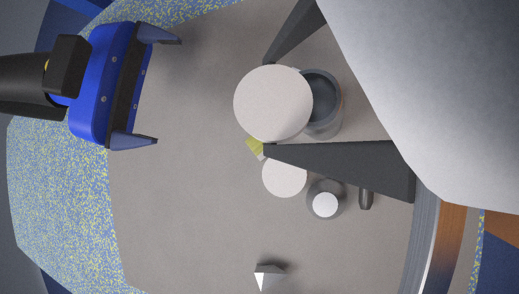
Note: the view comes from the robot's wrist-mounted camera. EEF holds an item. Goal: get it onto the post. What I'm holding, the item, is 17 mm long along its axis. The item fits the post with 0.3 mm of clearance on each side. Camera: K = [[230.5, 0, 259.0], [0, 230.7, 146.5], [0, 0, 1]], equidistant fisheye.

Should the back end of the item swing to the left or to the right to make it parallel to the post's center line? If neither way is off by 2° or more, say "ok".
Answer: left
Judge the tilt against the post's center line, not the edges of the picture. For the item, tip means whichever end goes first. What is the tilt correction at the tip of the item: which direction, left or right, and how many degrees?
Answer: Right, 10.9°
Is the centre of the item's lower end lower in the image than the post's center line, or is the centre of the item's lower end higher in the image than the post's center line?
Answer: lower
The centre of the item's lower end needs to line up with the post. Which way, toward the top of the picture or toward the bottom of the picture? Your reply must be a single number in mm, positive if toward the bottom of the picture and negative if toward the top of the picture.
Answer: -7.6
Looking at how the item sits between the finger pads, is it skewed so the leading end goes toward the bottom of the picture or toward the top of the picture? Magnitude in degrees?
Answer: 5.0° down
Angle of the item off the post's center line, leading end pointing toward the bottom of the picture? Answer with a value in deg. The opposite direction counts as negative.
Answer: 2.5
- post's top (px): (311, 96)
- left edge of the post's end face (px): (282, 98)
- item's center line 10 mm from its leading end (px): (273, 104)
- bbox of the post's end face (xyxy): [282, 69, 341, 126]
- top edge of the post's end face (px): (310, 69)
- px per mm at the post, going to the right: 1.5
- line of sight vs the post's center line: 15.9°
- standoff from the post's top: 5.8 mm
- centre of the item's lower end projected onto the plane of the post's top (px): (277, 110)
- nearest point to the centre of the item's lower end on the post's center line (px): (310, 94)
